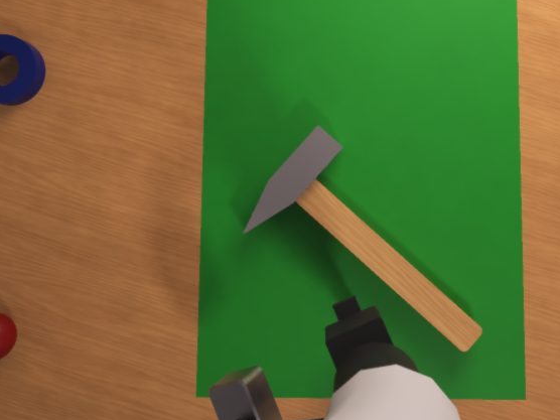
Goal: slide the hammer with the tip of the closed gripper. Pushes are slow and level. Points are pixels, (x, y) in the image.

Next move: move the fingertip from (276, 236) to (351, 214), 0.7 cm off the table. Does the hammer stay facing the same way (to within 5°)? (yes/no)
no
